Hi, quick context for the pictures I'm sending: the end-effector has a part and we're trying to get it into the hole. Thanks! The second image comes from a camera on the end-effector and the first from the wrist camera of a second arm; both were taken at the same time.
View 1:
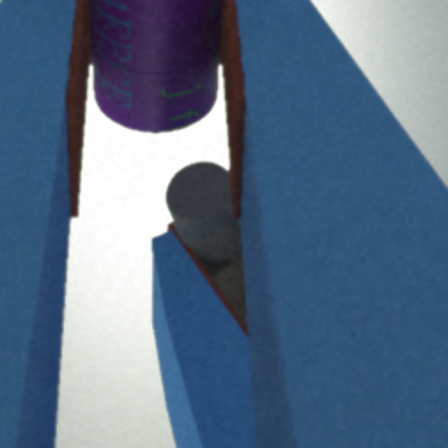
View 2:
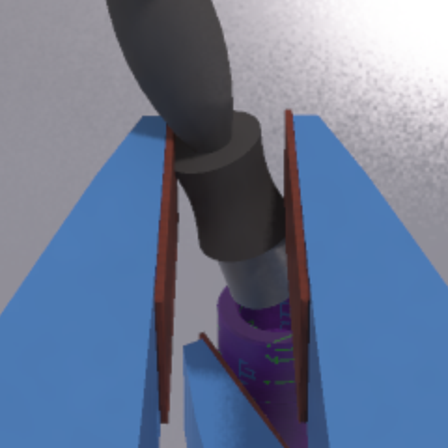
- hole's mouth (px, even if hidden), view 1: x=155, y=91
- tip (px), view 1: x=198, y=189
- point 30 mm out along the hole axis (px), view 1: x=155, y=244
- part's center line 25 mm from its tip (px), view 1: x=239, y=289
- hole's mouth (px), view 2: x=277, y=303
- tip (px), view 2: x=267, y=283
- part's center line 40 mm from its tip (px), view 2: x=170, y=34
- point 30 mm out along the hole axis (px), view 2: x=279, y=126
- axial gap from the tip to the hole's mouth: 11.1 mm
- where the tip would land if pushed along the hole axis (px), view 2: x=266, y=347
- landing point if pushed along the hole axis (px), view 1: x=200, y=128

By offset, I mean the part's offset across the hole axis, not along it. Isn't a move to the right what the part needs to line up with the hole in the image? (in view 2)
Yes

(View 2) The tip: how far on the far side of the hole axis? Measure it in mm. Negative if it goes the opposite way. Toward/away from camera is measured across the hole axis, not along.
-9.2

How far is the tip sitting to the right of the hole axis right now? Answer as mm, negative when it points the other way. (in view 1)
6.1

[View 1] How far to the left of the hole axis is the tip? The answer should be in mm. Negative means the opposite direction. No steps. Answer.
-6.1

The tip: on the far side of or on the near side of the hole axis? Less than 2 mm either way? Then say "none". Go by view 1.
near side
